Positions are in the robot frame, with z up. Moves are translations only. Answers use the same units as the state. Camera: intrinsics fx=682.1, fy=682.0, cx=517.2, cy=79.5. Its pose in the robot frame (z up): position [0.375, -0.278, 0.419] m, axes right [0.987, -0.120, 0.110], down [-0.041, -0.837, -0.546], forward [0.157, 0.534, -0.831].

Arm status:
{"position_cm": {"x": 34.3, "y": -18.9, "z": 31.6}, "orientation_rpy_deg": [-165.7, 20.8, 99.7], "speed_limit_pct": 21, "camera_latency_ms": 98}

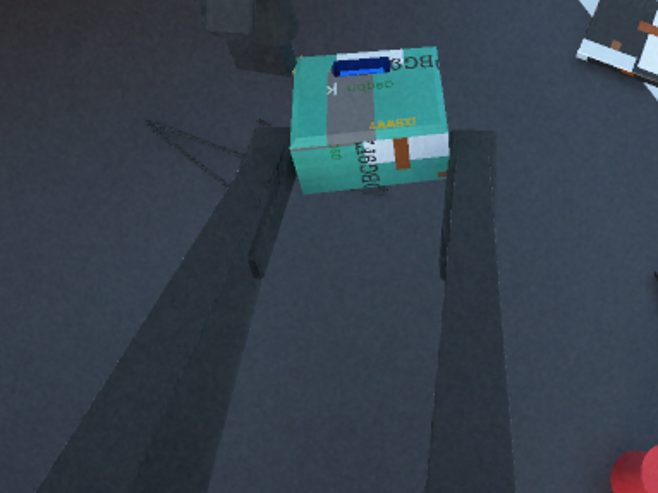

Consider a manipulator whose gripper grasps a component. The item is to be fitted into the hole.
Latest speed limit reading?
21%
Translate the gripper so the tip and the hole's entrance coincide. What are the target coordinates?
{"x": 36.3, "y": -18.8, "z": 31.3}
